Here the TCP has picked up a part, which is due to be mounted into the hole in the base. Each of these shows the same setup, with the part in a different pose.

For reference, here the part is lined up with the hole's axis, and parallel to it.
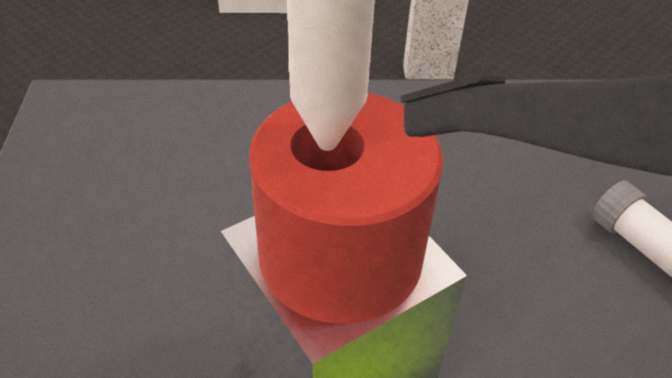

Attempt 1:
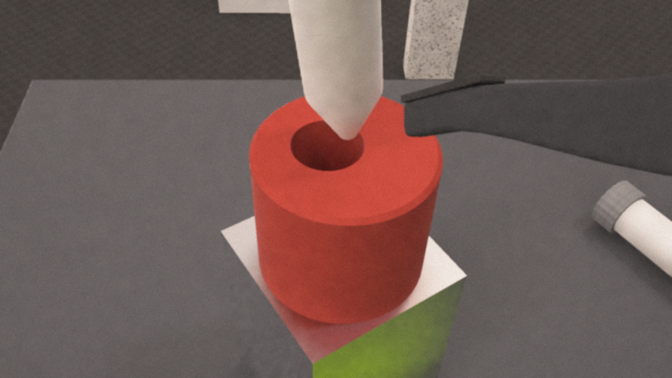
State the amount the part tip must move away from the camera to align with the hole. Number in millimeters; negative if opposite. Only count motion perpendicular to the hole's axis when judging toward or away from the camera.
0

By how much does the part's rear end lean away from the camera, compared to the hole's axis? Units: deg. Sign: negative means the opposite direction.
-8

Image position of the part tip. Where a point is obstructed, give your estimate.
(347, 132)

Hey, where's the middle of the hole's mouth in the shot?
(327, 144)

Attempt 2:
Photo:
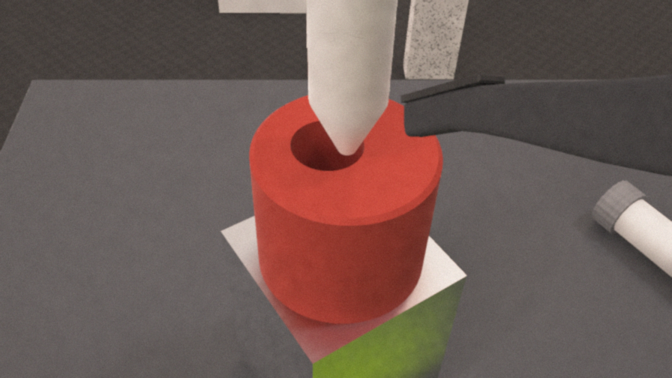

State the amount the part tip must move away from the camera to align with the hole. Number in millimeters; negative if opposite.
+5

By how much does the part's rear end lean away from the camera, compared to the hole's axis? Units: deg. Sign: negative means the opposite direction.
-1

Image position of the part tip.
(347, 148)

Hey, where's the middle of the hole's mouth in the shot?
(327, 144)

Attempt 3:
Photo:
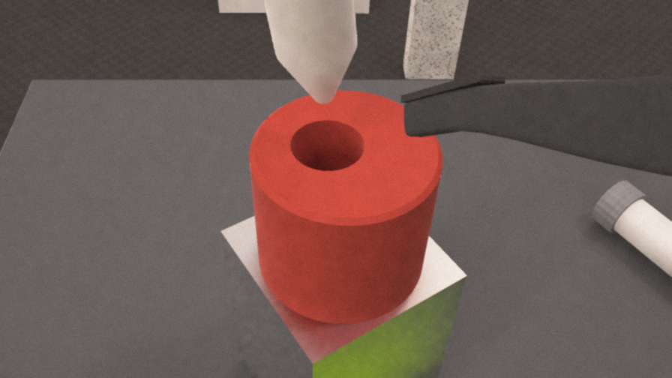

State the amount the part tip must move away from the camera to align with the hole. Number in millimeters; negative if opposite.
-2

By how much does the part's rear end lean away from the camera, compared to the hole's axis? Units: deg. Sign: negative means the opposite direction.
-7

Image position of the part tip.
(324, 97)

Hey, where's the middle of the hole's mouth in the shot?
(327, 144)

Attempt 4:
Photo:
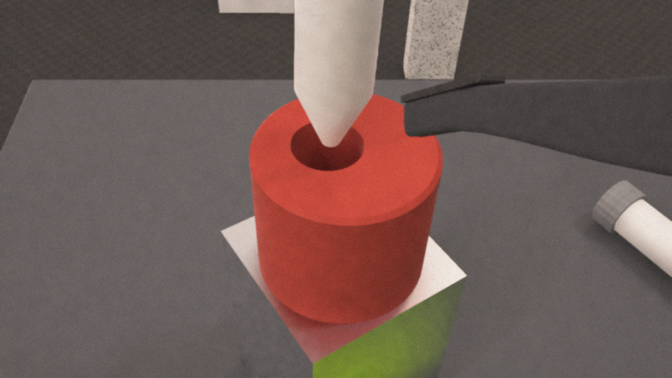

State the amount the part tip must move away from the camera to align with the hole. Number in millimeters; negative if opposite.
+4

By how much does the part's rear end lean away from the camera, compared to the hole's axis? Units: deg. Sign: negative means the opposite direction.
+1

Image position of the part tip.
(330, 140)

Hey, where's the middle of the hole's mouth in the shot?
(327, 144)

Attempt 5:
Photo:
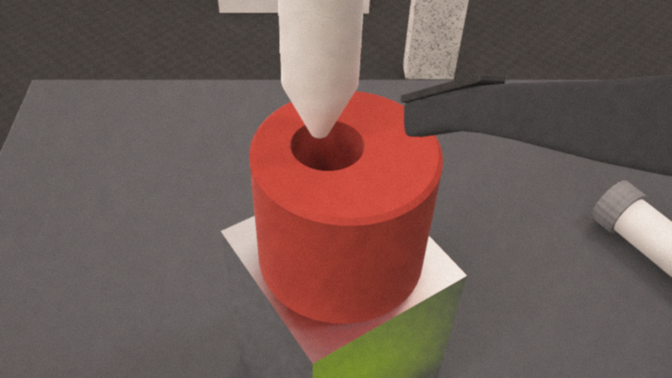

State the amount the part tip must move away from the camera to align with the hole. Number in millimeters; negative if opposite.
-3

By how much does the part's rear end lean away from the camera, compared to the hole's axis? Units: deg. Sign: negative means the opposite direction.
0

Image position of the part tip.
(319, 132)

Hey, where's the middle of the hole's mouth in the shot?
(327, 144)

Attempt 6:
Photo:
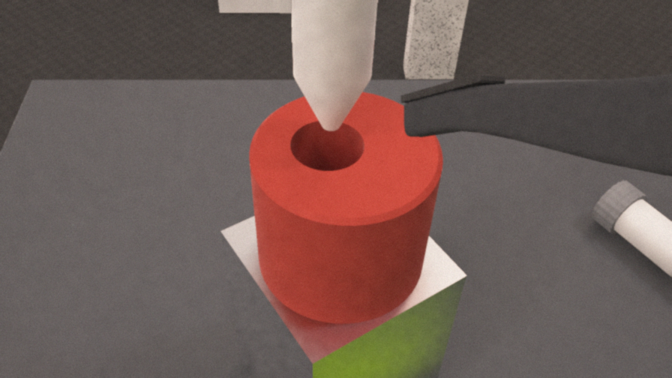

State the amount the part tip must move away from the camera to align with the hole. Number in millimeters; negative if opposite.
-2

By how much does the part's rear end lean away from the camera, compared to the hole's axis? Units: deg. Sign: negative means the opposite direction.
0

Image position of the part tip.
(330, 124)

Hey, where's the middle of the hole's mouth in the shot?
(327, 144)

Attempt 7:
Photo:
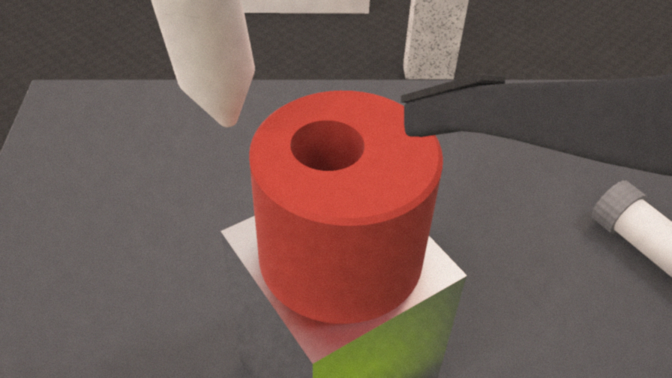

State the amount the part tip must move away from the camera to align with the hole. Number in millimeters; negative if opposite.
-9

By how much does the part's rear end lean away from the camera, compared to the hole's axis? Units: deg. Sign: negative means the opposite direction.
-5

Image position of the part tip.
(228, 120)

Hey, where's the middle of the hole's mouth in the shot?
(327, 144)
